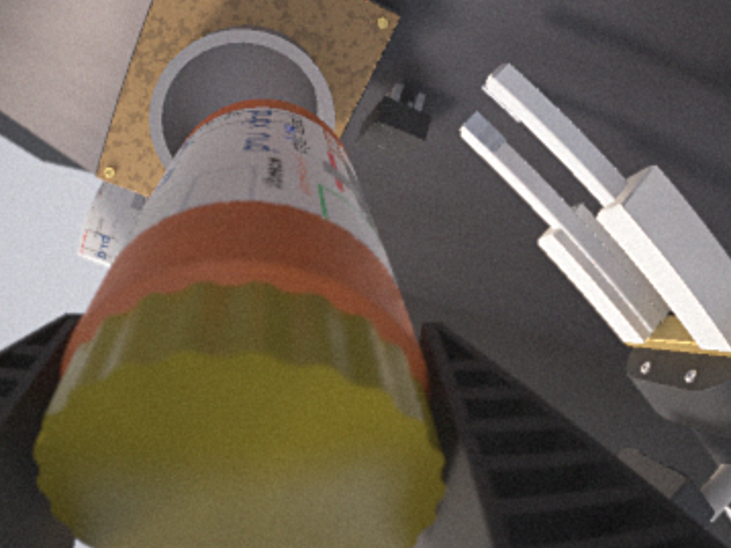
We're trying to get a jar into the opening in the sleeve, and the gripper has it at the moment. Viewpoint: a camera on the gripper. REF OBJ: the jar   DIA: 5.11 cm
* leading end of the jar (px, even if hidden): (263, 184)
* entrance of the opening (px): (240, 122)
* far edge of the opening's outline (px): (230, 195)
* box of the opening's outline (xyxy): [161, 42, 321, 196]
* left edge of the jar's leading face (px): (183, 172)
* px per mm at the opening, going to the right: 2.9
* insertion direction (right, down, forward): [-0.03, -0.53, 0.85]
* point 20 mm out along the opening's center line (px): (236, 137)
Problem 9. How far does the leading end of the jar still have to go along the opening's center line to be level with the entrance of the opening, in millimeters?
Can't tell exactly from nearly end-on: about 27 to 46 mm. A side view would help.
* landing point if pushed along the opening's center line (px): (265, 150)
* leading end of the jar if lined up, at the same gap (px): (233, 150)
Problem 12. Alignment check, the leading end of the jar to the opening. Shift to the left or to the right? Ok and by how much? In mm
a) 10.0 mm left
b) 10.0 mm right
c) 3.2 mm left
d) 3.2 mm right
a
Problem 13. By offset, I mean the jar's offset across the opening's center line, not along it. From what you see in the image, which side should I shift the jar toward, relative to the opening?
The left
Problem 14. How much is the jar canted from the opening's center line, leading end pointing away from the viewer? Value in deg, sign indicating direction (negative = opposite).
0
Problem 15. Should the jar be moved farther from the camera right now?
No
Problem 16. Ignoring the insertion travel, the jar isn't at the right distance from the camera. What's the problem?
It's too far from the camera.
